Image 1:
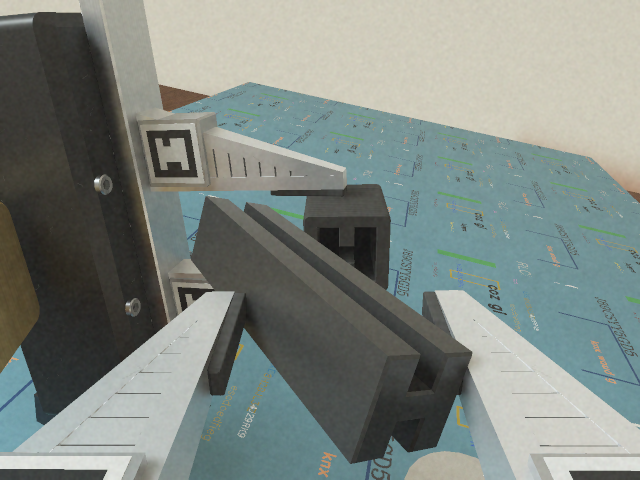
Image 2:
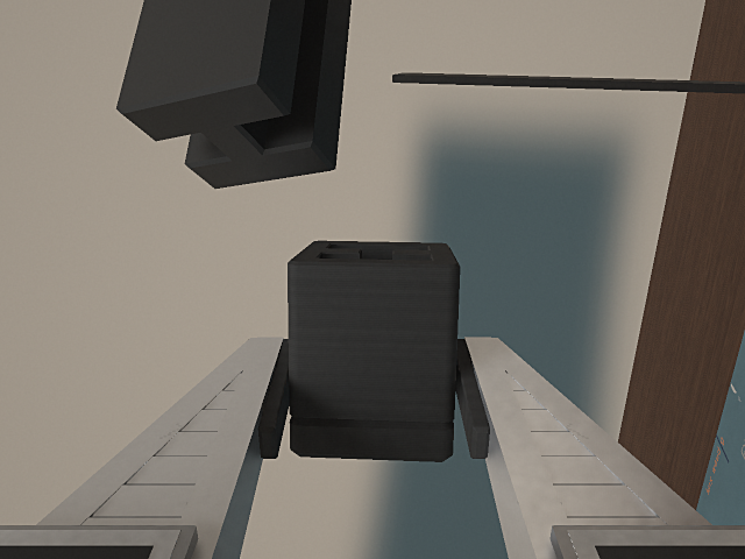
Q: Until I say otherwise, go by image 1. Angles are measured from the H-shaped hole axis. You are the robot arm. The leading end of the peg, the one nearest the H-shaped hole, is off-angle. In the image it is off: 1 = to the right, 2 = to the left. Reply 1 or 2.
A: 2
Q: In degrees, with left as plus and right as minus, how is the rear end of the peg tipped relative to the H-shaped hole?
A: -31°
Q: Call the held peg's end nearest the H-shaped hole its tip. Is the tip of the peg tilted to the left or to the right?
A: The tip is tilted to the left.
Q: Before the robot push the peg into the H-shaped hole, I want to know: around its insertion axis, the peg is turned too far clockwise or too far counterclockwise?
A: Too far clockwise
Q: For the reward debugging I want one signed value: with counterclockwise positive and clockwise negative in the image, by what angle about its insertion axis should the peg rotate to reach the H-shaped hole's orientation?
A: 19°
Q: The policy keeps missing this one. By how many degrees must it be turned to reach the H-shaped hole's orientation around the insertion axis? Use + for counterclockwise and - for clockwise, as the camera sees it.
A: 19°
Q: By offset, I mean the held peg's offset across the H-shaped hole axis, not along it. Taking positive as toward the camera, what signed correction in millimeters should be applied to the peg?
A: -6.2 mm
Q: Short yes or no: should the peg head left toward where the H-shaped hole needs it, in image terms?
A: No
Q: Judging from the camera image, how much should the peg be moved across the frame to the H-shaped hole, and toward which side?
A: 25.7 mm toward the right
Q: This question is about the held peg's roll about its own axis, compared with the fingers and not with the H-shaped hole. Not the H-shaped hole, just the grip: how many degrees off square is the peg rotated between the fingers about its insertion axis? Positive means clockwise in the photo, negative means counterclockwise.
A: 20°
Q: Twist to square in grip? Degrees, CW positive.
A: -20°
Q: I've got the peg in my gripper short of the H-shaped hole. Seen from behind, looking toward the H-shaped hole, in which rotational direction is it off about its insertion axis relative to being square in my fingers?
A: Clockwise
